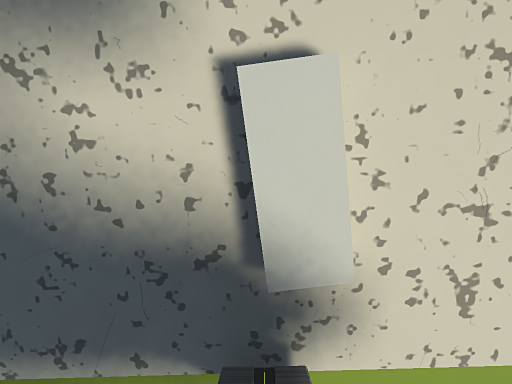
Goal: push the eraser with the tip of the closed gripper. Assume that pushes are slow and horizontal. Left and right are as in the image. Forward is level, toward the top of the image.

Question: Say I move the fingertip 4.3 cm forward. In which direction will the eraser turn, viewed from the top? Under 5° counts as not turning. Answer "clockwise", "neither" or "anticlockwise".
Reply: clockwise
